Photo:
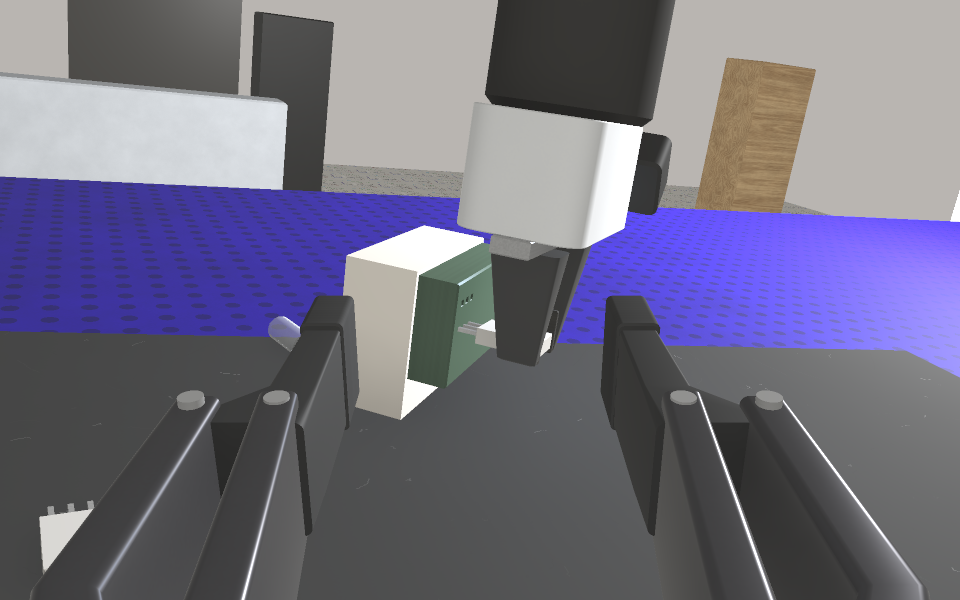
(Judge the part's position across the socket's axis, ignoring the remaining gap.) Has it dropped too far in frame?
Yes

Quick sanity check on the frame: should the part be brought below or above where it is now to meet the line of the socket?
Above
